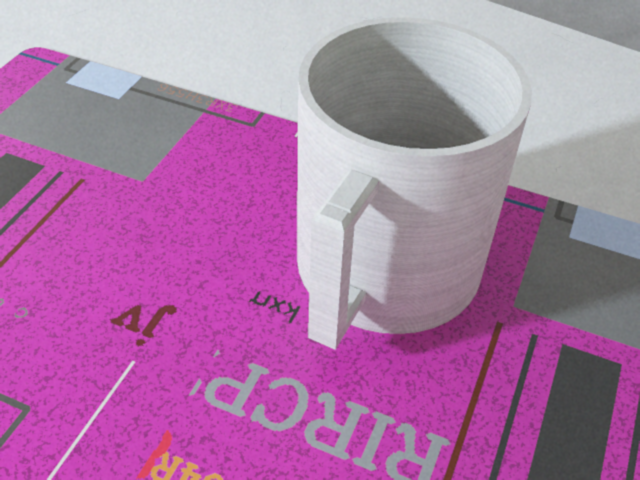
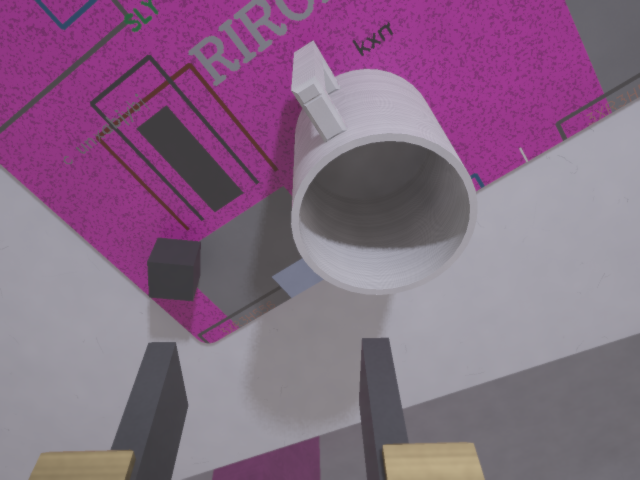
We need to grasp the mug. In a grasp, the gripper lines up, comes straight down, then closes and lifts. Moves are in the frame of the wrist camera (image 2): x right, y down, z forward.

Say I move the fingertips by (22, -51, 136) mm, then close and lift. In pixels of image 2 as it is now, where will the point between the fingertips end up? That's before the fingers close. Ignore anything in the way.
(341, 199)

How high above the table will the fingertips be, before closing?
84 mm

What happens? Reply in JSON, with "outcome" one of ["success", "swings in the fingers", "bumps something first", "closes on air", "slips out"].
{"outcome": "bumps something first"}

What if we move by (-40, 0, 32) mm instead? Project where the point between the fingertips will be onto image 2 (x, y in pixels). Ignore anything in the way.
(145, 344)

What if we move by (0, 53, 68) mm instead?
(288, 471)

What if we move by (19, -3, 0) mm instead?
(353, 357)

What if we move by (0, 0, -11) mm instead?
(267, 383)

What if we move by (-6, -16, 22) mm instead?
(256, 292)

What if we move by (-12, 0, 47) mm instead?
(248, 335)

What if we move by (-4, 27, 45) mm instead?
(273, 420)

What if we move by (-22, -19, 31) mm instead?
(207, 282)
